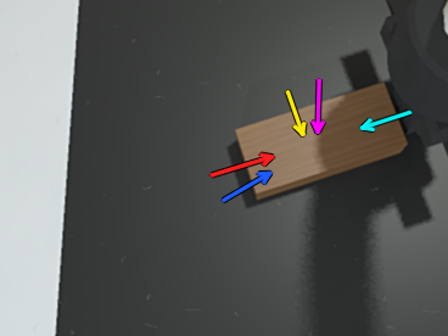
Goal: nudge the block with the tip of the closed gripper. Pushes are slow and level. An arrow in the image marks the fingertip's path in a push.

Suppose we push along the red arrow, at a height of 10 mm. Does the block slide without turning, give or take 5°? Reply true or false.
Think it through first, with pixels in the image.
The push goes from [211, 175] to [272, 156].
In the image, it goes mostly right.
The center of mass is at [319, 141].
The push's line passes through the center of mass.
Pushing right, through the center of mass, slides it with almost no turn.
Answer: true
